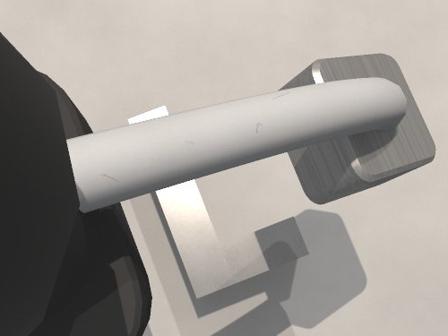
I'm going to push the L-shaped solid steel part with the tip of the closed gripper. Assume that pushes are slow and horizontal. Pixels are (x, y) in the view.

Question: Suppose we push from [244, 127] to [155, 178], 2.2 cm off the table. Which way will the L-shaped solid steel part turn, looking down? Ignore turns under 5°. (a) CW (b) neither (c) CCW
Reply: c

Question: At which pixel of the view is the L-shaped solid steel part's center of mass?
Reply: [204, 217]

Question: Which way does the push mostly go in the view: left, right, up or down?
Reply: left
